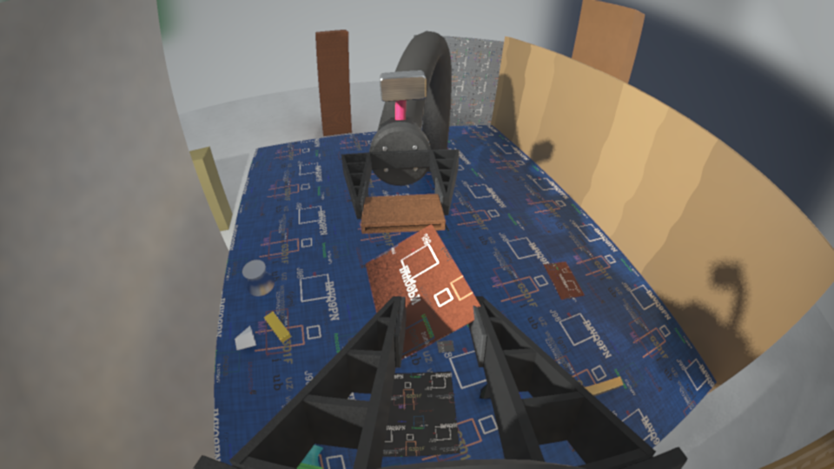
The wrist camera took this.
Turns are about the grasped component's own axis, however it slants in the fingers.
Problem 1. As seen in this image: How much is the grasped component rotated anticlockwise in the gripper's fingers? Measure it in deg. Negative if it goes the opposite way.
27
